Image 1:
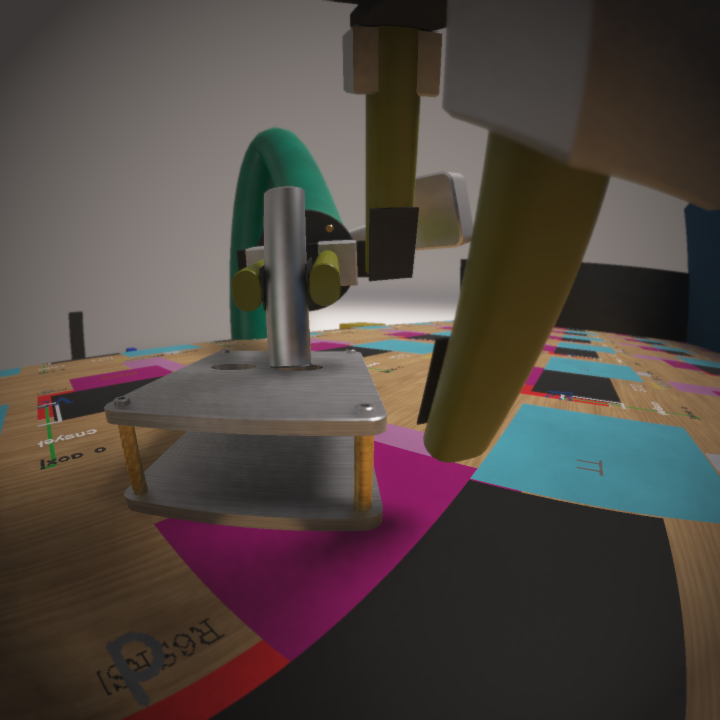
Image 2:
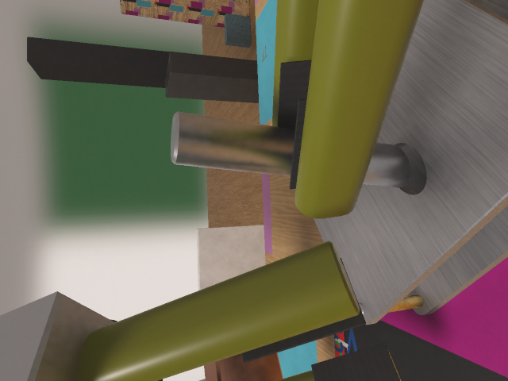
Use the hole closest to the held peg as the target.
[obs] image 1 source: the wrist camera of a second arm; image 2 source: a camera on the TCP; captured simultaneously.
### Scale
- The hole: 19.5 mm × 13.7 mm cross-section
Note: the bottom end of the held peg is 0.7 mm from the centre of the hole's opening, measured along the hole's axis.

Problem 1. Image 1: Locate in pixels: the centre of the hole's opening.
[298, 367]
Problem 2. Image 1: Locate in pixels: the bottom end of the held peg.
[290, 366]
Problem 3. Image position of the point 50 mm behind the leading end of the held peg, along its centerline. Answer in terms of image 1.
[284, 241]
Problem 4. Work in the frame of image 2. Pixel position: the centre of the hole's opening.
[405, 168]
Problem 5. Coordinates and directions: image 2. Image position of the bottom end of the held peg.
[396, 166]
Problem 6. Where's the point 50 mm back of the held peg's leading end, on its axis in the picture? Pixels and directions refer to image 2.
[254, 147]
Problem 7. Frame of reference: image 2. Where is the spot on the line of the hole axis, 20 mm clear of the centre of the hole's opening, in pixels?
[352, 168]
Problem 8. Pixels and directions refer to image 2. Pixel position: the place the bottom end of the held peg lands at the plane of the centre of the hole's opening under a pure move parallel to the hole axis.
[398, 166]
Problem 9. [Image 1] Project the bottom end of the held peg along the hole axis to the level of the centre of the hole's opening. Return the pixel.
[290, 368]
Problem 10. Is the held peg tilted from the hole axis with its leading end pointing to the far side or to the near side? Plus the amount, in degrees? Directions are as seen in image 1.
Near side, 5°
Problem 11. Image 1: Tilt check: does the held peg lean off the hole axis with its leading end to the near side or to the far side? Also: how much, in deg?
Near side, 5°
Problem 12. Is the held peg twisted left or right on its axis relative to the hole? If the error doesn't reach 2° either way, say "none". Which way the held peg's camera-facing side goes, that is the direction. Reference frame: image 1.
none
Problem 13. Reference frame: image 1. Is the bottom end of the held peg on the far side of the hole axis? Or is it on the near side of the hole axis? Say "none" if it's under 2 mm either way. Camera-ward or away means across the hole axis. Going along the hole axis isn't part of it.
none
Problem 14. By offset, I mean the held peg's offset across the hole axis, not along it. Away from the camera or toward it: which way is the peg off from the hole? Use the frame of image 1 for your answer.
toward
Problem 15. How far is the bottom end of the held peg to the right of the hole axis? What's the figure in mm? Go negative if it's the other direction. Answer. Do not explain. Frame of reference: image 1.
-3.3
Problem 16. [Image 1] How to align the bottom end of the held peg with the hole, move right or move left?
Right
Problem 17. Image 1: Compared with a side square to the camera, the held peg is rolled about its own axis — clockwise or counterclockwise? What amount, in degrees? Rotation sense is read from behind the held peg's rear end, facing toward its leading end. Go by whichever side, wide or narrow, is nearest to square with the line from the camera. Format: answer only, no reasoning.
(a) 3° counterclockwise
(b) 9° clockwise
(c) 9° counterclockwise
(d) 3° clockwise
b
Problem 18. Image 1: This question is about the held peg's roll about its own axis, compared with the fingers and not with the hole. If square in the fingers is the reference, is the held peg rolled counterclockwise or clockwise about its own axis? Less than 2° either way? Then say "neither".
neither
